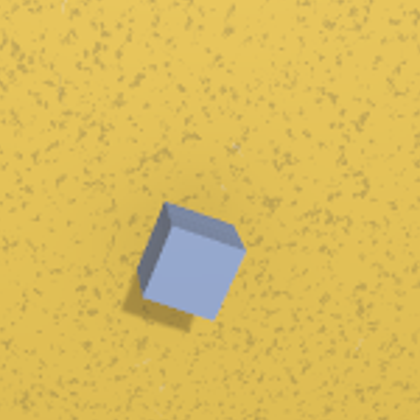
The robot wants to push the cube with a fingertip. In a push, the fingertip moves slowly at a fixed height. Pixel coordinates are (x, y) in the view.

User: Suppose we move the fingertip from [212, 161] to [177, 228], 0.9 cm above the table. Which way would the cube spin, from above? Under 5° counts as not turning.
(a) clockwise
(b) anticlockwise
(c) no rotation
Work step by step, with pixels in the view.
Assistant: In the view, it goes mostly down.
The center of mass is at [189, 260].
The push's line passes left of the center of mass.
Pushing down, left of the center of mass, turns it counterclockwise.
Answer: b
